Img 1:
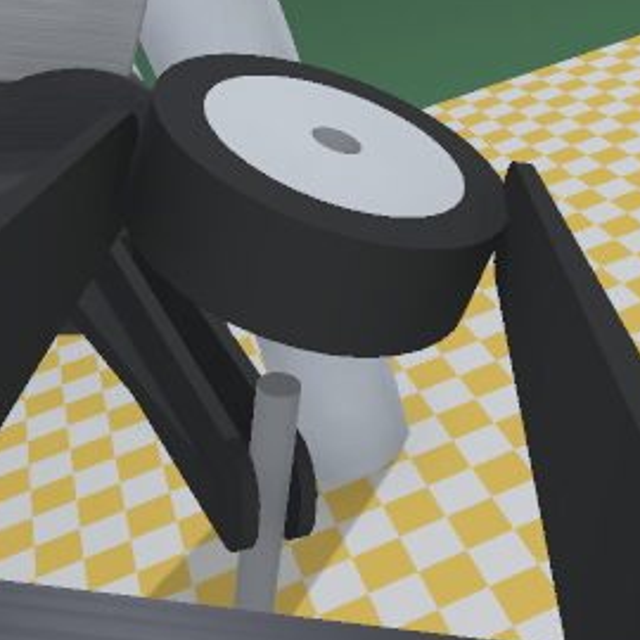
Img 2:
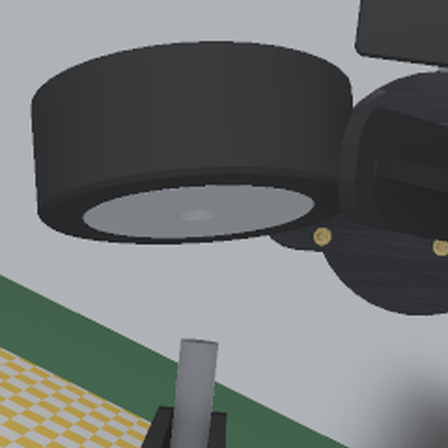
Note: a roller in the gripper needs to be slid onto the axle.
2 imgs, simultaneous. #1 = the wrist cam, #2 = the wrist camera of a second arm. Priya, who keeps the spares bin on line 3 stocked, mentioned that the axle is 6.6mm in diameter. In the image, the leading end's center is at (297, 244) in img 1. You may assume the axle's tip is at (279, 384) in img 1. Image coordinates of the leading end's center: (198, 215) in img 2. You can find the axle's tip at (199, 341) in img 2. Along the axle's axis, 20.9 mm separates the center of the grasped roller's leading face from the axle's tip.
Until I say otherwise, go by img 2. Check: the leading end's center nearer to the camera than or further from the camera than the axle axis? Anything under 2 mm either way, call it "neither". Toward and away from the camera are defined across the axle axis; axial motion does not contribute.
Nearer
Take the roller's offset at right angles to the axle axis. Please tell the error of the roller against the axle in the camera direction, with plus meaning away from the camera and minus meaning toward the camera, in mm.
-3.8 mm
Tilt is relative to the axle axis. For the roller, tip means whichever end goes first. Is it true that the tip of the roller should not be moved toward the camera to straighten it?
Yes
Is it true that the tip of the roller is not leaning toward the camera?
No
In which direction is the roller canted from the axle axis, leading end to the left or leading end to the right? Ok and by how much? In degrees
Right, 9°
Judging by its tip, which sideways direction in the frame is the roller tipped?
Right
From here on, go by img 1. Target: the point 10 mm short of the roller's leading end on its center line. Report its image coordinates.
(319, 185)
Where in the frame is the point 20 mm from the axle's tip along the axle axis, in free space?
(293, 263)
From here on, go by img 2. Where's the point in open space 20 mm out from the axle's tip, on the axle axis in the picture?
(211, 223)
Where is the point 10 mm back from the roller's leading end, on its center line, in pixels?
(194, 153)
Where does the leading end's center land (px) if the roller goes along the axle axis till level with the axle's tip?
(186, 342)
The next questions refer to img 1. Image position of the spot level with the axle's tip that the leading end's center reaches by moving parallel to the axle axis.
(283, 368)
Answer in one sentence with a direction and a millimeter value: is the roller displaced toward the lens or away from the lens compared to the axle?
It is displaced 4.4 mm away from the lens.
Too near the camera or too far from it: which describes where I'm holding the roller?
Too far from it.
